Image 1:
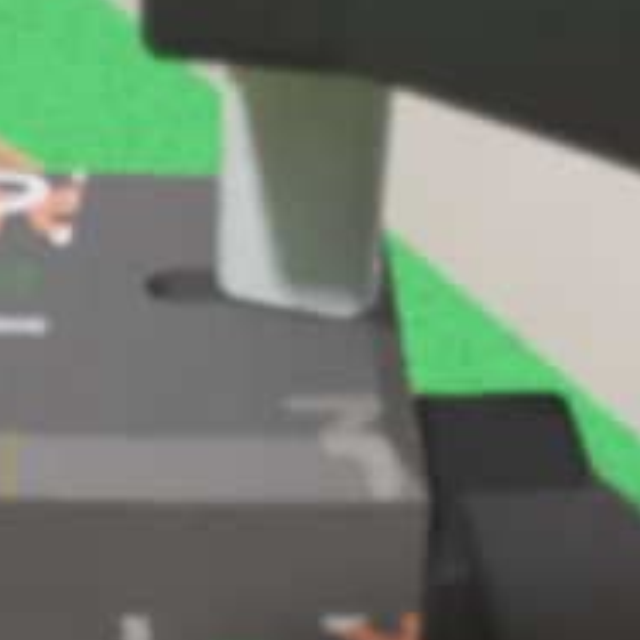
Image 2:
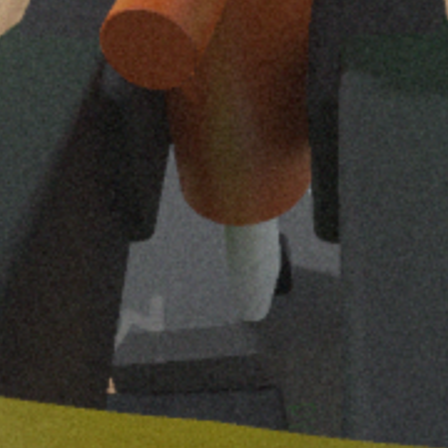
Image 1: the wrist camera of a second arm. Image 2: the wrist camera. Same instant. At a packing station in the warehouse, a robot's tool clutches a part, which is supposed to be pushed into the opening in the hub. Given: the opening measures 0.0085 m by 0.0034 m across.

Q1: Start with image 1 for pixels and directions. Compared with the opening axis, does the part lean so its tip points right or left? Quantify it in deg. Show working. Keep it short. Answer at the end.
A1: Tip at (296, 293)
10 mm back along its center line: (307, 108)
If it were straight, that would be at (298, 108)
The difference has a component of 9.7 px right
At about 21.36 px/mm, that's 9.7 / 21.36 = 0.5 mm
Its tail end leans asin(0.5 / 10) = 3° that way, so its tip points left
Final answer: 3° left

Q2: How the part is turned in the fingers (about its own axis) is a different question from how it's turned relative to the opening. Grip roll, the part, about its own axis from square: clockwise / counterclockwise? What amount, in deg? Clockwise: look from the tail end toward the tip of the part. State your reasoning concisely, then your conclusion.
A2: Across its tip, its midline runs from (224, 279) to (369, 307)
Square in the fingers, that would run from (221, 285) to (371, 301)
So it's rolled about 9° clockwise
Final answer: 9° clockwise

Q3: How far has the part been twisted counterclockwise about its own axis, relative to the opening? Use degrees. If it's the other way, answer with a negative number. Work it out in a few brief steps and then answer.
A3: Across its tip, its midline runs from (224, 279) to (369, 307)
Matched to the opening, that would run from (220, 290) to (371, 296)
So it's rolled about 18° clockwise
Final answer: -18

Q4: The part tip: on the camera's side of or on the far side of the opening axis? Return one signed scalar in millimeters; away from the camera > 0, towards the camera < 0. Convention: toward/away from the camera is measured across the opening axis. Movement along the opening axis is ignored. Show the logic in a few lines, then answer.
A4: Image 1: tip at (296, 293), opening at (228, 285)
Image 2: tip at (257, 287), opening at (273, 262)
Let g be the gap along the axis, d the offset away from image 1's camera, and s the offset to the right in image 1
s ≈ 3.4 mm
In image 1 it looks -0.5 mm out along the axis: 0.87 g + 0.5 d - 0.01 s = -0.5
In image 2 it looks -1.5 mm across the axis (right is positive): 1.0 d + 0.04 s = -1.5
Solving: g = 0.4 mm, d = -1.6 mm
Final answer: -1.6
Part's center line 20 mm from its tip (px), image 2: (241, 118)
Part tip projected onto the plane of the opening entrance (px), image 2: (258, 291)
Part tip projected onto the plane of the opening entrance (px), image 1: (296, 302)
